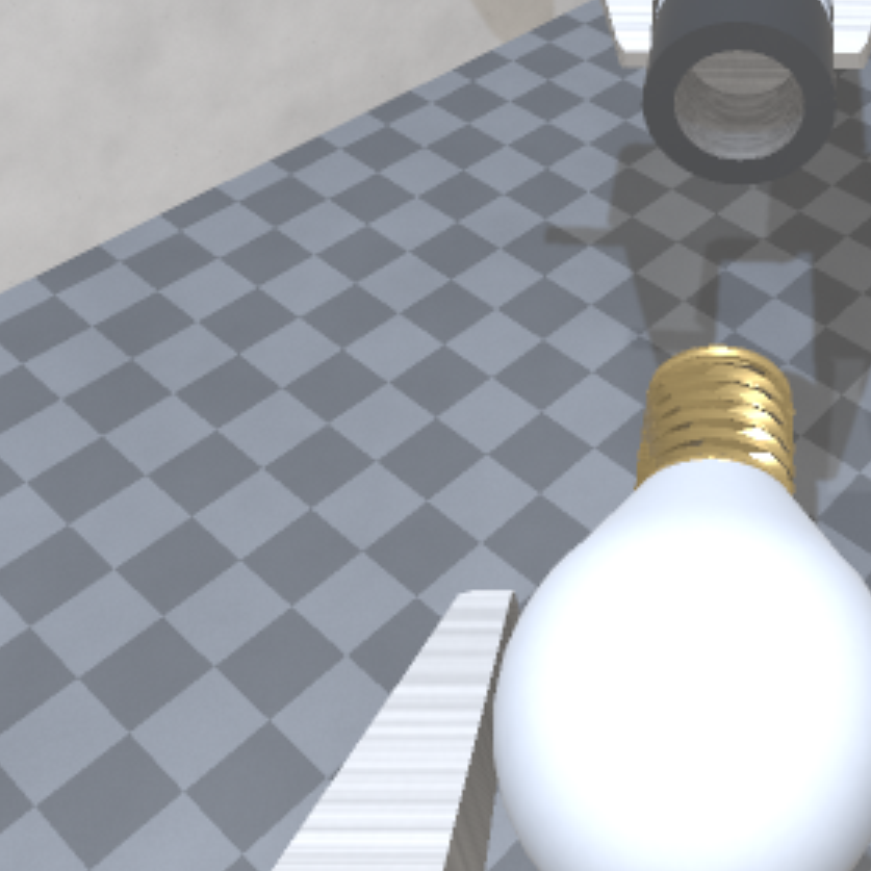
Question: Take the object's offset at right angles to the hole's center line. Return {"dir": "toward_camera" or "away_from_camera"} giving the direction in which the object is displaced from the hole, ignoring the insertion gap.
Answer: {"dir": "away_from_camera"}
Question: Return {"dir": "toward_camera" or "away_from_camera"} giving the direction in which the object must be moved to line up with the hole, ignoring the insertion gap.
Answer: {"dir": "toward_camera"}
